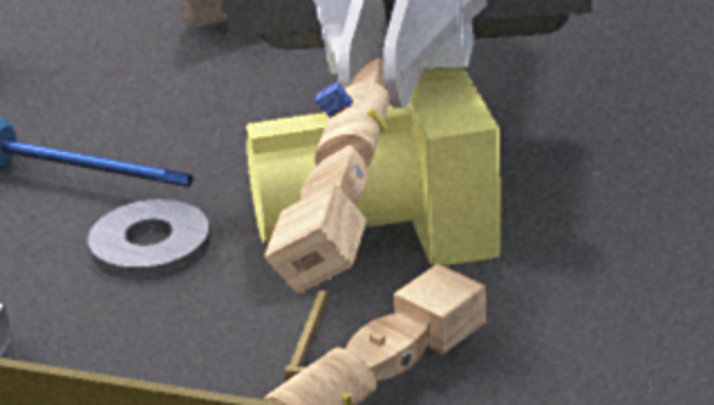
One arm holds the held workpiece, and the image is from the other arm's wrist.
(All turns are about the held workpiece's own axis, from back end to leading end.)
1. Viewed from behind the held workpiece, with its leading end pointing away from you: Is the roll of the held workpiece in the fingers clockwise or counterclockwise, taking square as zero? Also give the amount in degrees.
clockwise, 28°
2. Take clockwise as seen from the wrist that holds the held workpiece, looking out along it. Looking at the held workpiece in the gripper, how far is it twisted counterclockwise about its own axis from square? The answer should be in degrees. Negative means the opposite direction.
-28
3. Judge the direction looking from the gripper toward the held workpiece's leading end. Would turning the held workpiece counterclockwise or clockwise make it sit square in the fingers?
counterclockwise
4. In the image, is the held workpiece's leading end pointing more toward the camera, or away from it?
toward
